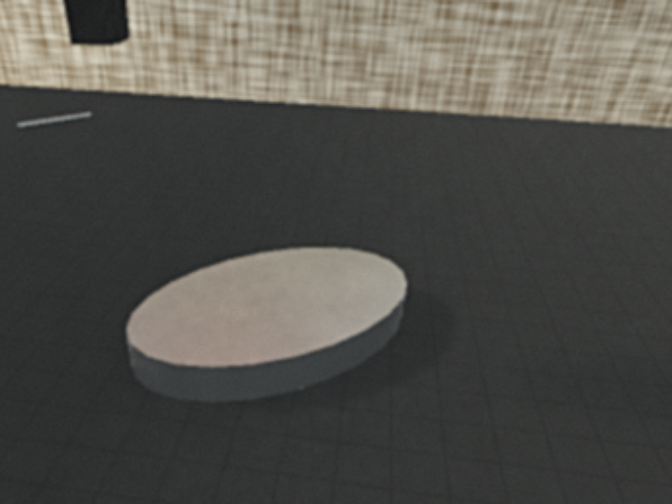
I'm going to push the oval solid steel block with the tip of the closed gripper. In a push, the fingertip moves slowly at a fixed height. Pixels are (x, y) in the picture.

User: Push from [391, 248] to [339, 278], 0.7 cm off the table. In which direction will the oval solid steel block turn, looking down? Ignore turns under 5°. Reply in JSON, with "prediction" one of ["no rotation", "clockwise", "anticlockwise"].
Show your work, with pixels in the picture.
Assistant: In the picture, it goes mostly left.
The center of mass is at [275, 314].
The push's line passes through the center of mass.
Pushing left, through the center of mass, slides it with almost no turn.
Answer: {"prediction": "no rotation"}
